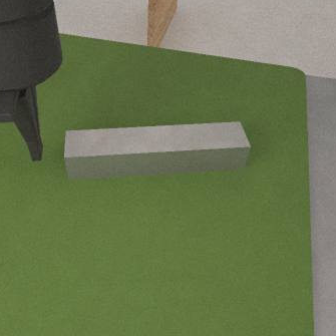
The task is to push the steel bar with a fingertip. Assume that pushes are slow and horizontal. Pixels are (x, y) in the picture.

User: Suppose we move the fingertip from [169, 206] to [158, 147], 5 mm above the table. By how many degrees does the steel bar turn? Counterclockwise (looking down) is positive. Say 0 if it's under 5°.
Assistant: 15
